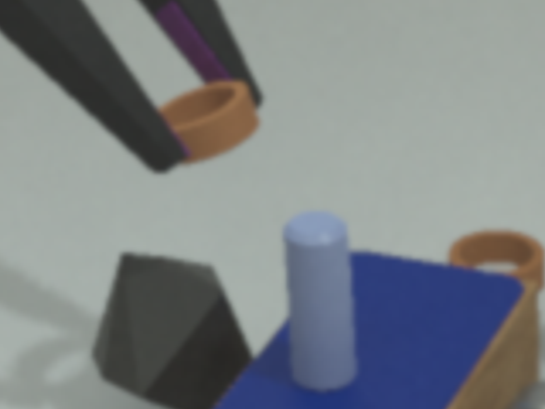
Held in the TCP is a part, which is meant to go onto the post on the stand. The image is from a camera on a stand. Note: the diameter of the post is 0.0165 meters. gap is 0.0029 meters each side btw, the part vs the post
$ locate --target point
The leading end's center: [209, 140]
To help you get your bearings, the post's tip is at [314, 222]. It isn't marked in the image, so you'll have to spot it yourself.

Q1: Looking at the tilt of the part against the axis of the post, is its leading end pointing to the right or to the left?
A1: Right
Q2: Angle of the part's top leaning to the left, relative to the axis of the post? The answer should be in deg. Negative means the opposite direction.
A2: 17
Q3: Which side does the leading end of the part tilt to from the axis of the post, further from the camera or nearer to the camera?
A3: Nearer
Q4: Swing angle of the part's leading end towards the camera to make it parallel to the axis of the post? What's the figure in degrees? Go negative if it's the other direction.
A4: -6
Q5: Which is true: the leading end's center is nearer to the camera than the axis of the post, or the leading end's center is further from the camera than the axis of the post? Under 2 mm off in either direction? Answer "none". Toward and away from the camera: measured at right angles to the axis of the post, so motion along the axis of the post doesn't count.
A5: Further
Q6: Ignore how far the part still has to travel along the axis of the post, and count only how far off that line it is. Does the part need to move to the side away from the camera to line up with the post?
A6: No
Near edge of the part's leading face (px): [208, 160]
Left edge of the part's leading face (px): [159, 157]
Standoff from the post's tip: 10 mm
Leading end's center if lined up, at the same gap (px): [312, 186]
